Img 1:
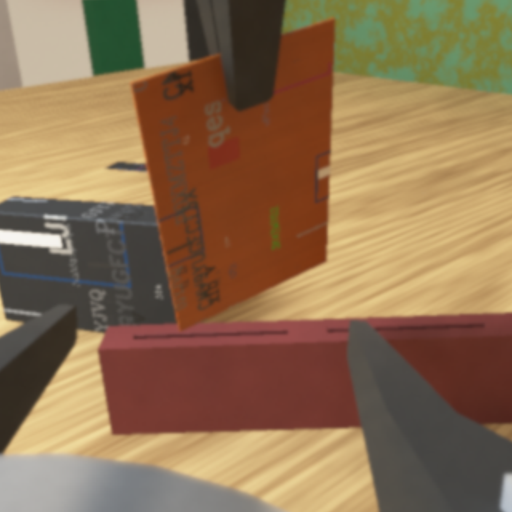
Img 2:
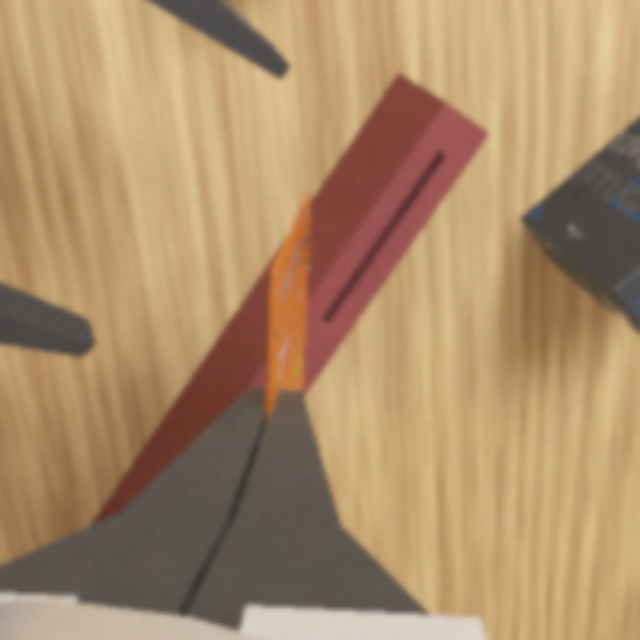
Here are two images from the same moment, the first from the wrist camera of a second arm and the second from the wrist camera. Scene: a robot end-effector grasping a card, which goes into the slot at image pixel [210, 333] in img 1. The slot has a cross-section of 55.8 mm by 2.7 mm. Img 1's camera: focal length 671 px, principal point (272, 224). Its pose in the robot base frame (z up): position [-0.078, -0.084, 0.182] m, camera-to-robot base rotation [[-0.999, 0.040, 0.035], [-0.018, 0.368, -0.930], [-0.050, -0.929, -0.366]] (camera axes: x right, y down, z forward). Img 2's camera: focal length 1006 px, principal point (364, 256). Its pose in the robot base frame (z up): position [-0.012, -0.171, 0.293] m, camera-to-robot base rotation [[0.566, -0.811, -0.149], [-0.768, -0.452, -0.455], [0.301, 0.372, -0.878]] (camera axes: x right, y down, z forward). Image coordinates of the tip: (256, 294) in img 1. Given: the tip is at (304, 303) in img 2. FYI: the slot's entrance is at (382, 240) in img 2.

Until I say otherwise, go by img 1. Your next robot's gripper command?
Swing the card's tail end 21° farther from the camera, pivoting on its tip. Turn it 32° clockwise, as seen from its tail end. Shift the card 16.4 mm left and 23.3 mm farther from the camera. Then push it straight in.
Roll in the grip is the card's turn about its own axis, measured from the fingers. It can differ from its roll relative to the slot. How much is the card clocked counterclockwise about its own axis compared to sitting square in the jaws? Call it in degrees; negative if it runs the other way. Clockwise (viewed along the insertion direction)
0
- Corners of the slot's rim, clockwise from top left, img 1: (135, 334), (287, 329), (287, 333), (133, 338)
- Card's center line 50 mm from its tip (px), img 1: (247, 170)
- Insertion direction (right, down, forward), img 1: [0.05, 0.93, 0.37]
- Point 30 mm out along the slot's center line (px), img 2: (421, 284)
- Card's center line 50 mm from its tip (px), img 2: (287, 369)
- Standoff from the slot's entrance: 26.3 mm
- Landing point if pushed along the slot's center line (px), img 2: (279, 262)
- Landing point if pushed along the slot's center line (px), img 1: (261, 365)
